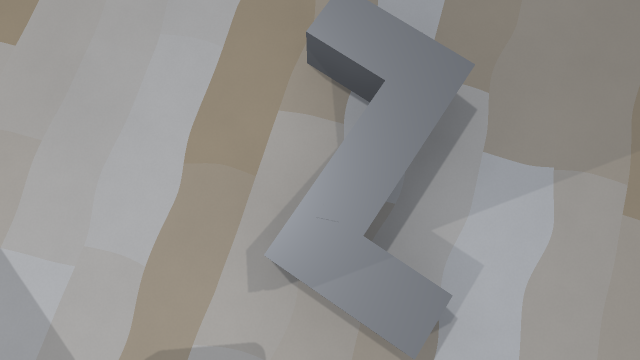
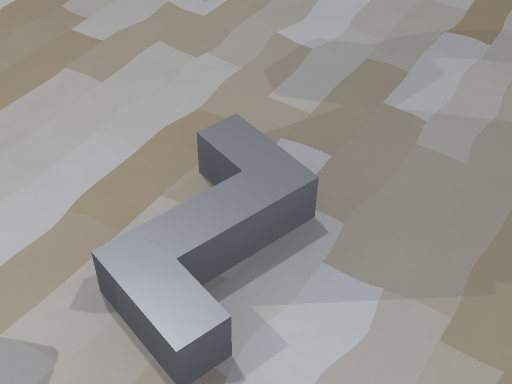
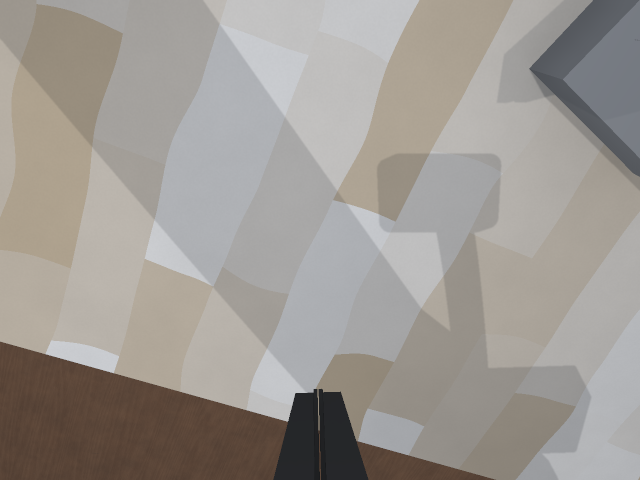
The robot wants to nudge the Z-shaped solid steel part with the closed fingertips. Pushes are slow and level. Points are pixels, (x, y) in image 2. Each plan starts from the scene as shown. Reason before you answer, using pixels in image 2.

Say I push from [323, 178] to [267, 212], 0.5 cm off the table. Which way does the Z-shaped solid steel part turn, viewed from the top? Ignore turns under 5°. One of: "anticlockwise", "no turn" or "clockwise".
Center of mass: [212, 232]
The line of the push goes through the center of mass.
That leaves almost no lever to turn it.
Answer: no turn

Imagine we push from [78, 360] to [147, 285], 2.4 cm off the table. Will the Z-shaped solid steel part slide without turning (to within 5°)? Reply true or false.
Center of mass: [212, 232]
Looking along the push, its line passes 0.1 cm left of the center of mass.
That leaves almost no lever to turn it.
Answer: true

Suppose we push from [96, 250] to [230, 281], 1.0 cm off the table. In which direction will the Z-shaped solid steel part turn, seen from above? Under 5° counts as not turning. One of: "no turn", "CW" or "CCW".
Center of mass: [212, 232]
Looking along the push, its line passes 2.3 cm right of the center of mass.
Pushing on the right turns it counterclockwise.
Answer: CCW

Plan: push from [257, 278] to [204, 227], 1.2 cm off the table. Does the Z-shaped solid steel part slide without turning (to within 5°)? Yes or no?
Center of mass: [212, 232]
The line of the push goes through the center of mass.
That leaves almost no lever to turn it.
Answer: Yes

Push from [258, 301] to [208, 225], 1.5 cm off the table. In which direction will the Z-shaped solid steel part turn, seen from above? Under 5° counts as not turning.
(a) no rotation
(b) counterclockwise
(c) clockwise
Center of mass: [212, 232]
The line of the push goes through the center of mass.
That leaves almost no lever to turn it.
Answer: a

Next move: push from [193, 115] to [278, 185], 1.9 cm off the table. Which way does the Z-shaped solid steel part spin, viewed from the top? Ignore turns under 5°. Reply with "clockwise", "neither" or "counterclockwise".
Center of mass: [212, 232]
Looking along the push, its line passes 4.3 cm left of the center of mass.
Pushing on the left turns it clockwise.
Answer: clockwise

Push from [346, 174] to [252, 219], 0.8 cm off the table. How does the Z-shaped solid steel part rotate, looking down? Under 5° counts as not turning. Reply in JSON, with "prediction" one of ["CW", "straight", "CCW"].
Center of mass: [212, 232]
Looking along the push, its line passes 0.1 cm right of the center of mass.
That leaves almost no lever to turn it.
Answer: {"prediction": "straight"}
